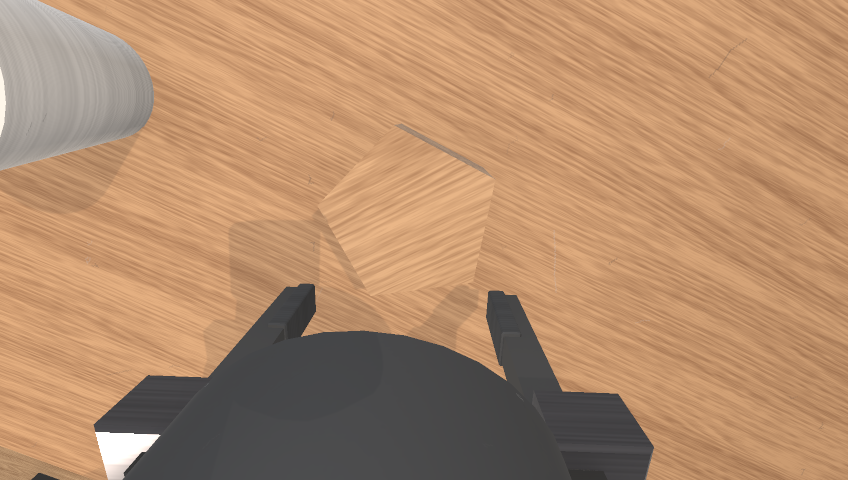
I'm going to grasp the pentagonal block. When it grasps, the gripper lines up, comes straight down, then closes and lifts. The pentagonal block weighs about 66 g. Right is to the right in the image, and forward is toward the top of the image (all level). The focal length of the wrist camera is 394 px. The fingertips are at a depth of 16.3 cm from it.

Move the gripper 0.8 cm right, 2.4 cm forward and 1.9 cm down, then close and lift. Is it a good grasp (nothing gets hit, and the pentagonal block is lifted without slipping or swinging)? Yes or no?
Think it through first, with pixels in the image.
Open fingertips: (340, 230) and (501, 236)
Their height above the table: 1.4 cm
Way in: clear.
The fingers overlap it by 2.3 cm from their tips.
Width at the pads: 5.6 cm
Once gripped, the pads press on it about 20° from head-on.
Weight: about 66 g
Center of mass: (412, 209), 1.2 cm horizontally from the middle of where it's gripped
The pads can hold that.
Answer: Yes

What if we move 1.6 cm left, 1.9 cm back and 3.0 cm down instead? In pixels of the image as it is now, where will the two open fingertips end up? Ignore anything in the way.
(304, 306) and (445, 311)

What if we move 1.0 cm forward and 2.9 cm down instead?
(331, 252) and (479, 258)

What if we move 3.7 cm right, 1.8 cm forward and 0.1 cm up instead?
(403, 257) and (582, 264)

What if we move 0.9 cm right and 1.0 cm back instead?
(338, 319) and (506, 326)
